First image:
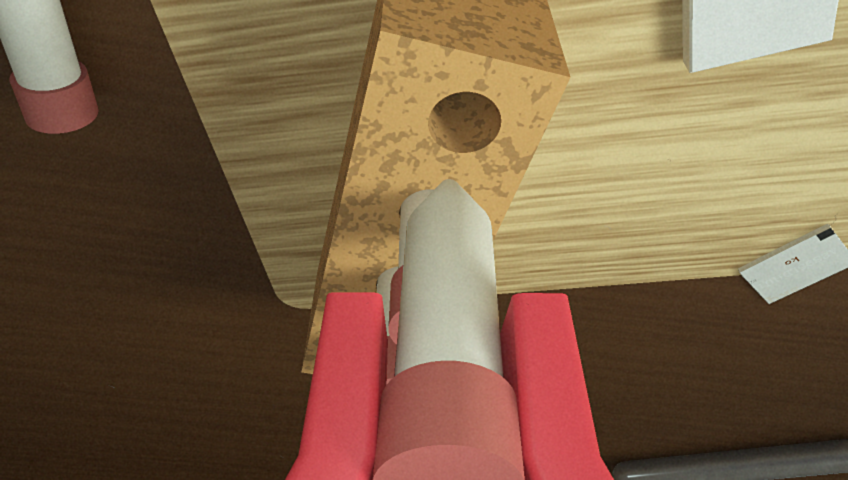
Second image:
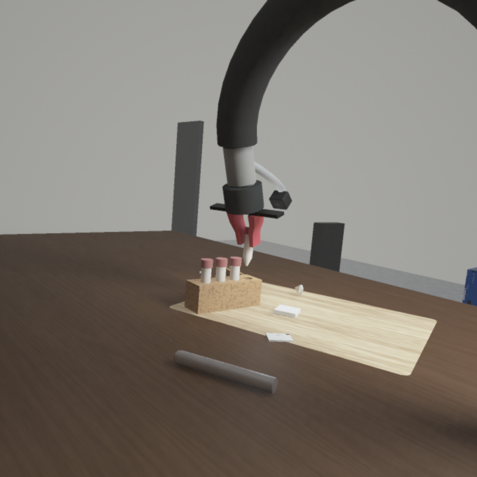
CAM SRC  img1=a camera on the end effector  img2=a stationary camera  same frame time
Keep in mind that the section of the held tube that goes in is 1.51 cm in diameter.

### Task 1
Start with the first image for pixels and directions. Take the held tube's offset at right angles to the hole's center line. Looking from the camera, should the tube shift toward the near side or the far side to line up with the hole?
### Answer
Near side
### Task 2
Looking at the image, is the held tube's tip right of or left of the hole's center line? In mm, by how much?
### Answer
left, 3.9 mm
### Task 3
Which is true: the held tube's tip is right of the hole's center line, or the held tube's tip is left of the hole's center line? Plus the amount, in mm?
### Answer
left, 3.9 mm
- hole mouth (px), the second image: [247, 278]
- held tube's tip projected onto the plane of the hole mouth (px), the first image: [446, 127]
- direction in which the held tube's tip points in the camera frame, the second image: [-0.11, 0.99, 0.04]
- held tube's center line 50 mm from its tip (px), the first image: [448, 398]
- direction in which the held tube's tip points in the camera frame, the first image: [0.03, -0.63, 0.78]
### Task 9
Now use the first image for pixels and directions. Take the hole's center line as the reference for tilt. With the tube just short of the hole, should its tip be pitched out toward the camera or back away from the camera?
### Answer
Out toward the camera
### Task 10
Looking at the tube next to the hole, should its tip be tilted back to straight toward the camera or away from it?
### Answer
Its tip should be tilted back toward the camera.
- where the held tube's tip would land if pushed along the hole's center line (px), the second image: [245, 277]
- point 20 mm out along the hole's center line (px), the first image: [469, 183]
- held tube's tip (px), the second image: [246, 265]
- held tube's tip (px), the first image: [449, 187]
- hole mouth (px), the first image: [464, 123]
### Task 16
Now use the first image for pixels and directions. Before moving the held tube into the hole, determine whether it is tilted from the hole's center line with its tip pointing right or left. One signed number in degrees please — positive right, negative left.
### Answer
1
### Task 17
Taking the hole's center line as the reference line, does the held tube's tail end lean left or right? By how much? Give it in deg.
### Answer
left, 1°
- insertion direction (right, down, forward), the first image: [0.00, -0.70, 0.71]
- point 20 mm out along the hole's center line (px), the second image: [248, 266]
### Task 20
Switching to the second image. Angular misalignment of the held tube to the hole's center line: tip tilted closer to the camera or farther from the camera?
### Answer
closer
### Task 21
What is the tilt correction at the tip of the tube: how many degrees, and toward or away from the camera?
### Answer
5° away from the camera
